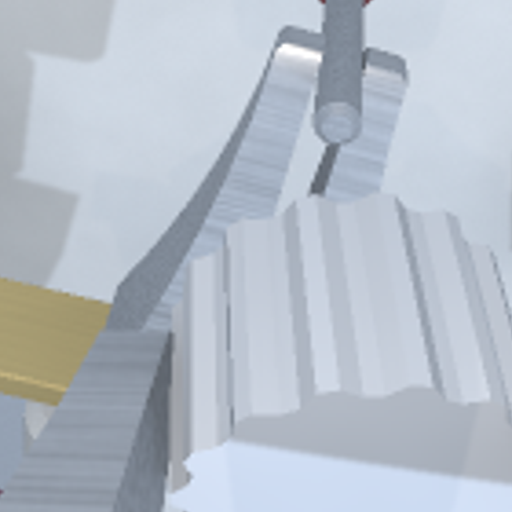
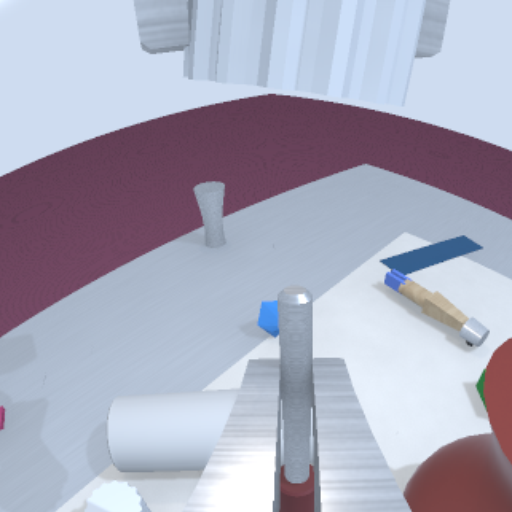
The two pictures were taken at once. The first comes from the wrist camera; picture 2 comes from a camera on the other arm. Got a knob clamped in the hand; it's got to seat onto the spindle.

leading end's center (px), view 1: (338, 314)
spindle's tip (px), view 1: (337, 128)
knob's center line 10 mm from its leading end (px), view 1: (351, 410)
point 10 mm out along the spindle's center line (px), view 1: (334, 175)
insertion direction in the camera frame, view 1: [0.07, -0.69, 0.72]
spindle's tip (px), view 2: (294, 290)
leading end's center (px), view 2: (295, 83)
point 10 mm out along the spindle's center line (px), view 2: (293, 229)
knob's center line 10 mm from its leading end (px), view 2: (304, 13)
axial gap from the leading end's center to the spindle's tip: 31.2 mm
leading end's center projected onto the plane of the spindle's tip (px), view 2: (301, 290)
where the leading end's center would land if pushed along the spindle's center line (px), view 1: (346, 133)

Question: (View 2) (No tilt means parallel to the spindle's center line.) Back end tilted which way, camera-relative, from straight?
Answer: Toward the camera.

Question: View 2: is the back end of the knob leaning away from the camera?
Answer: no

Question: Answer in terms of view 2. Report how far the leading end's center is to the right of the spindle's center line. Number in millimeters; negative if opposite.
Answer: 1.1

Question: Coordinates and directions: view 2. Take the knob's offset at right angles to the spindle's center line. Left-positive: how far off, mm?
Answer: -1.1 mm

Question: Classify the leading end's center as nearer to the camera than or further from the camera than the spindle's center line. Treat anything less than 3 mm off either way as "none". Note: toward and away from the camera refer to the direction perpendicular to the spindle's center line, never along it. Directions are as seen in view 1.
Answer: none
